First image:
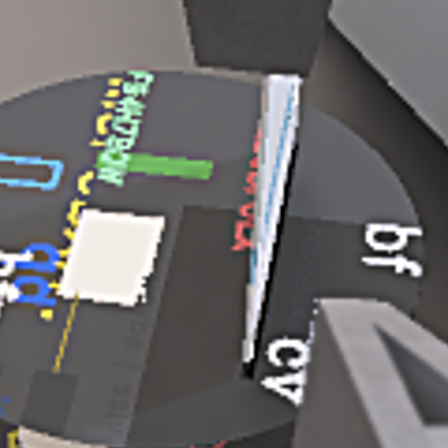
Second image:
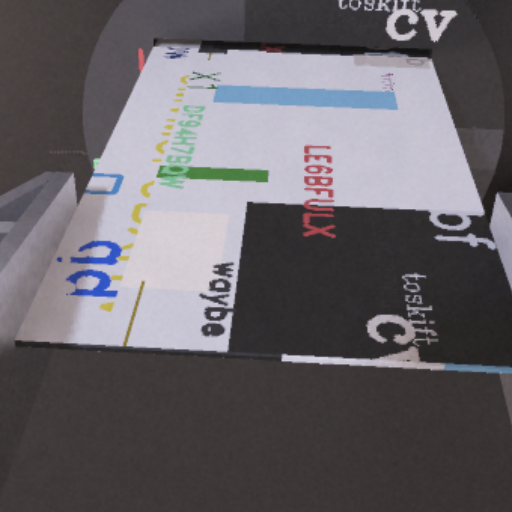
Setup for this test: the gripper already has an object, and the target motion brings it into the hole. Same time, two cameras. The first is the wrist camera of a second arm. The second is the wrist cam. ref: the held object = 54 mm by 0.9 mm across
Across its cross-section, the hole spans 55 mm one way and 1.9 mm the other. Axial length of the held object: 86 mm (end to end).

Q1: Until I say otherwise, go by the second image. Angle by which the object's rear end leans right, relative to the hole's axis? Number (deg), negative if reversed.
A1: 0
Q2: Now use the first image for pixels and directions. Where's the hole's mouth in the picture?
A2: (271, 254)
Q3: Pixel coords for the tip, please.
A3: (270, 242)
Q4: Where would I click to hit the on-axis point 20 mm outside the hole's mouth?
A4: (278, 162)
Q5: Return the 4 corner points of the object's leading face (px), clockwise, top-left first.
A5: (288, 138), (294, 138), (250, 359), (245, 358)
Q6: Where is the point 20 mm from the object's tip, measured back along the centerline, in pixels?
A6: (278, 149)
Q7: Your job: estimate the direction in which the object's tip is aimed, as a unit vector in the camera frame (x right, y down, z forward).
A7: [0.11, 0.66, 0.74]
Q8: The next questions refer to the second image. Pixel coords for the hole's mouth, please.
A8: (291, 48)
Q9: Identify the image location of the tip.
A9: (290, 53)
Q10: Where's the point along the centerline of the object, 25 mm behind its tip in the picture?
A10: (287, 108)
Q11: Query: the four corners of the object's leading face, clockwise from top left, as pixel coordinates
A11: (160, 46), (423, 56), (422, 61), (160, 51)
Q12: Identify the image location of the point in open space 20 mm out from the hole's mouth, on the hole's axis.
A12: (289, 89)
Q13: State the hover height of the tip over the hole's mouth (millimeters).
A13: 2.5
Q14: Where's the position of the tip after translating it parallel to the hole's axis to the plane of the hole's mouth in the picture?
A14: (291, 49)
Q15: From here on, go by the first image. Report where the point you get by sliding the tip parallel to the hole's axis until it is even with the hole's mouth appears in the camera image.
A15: (270, 253)
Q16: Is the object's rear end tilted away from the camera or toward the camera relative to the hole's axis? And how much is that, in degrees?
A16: 0 degrees
